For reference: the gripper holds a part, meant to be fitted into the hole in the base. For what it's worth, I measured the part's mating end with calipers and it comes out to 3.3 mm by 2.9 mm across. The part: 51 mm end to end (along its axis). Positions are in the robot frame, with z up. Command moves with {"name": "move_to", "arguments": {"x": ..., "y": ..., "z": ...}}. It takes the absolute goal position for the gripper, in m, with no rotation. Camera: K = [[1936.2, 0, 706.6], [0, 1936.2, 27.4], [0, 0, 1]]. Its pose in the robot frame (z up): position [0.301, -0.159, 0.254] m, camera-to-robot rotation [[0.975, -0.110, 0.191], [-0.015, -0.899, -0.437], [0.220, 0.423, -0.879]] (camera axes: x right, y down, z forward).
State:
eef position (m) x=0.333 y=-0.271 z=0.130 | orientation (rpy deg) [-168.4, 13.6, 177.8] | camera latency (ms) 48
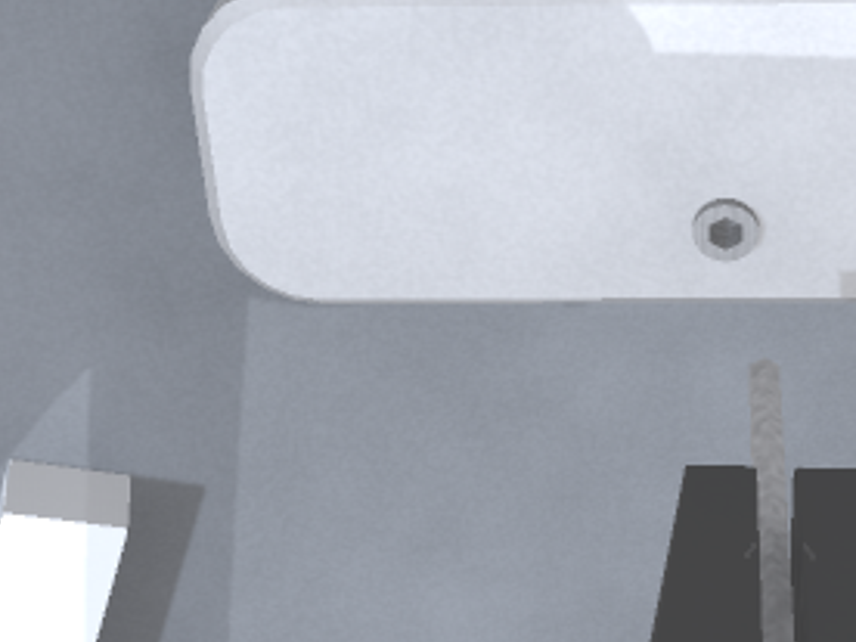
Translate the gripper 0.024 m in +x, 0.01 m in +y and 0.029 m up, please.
{"name": "move_to", "arguments": {"x": 0.357, "y": -0.261, "z": 0.159}}
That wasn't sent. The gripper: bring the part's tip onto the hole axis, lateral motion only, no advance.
{"name": "move_to", "arguments": {"x": 0.329, "y": -0.267, "z": 0.129}}
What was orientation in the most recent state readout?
[-168.4, 13.6, 177.8]
